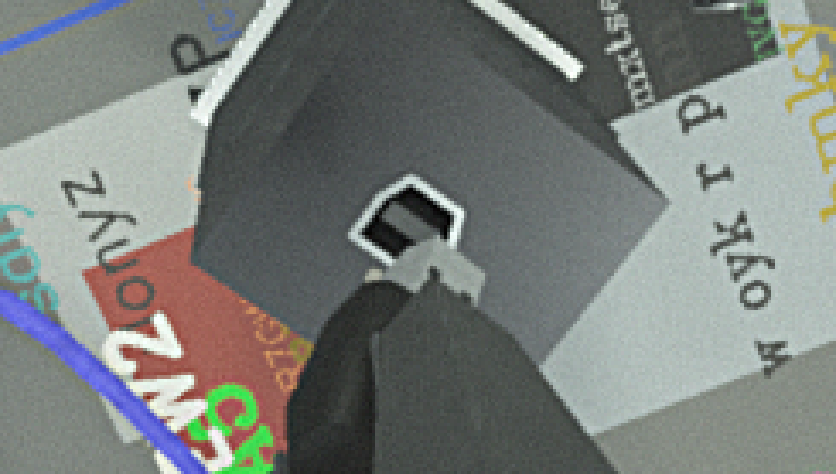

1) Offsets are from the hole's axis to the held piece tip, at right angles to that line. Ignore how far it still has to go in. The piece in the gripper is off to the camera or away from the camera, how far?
To the camera, 2.3 mm.
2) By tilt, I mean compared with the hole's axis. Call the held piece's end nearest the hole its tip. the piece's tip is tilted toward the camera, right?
yes
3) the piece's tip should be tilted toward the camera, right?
no
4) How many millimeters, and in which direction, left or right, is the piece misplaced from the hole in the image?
1.1 mm, right
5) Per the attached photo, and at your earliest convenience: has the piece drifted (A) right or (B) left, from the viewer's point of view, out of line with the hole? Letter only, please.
A
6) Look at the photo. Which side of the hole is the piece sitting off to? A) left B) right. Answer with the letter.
B
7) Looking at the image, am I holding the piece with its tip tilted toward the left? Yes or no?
No
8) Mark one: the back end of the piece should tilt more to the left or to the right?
right
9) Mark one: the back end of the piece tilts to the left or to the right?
left
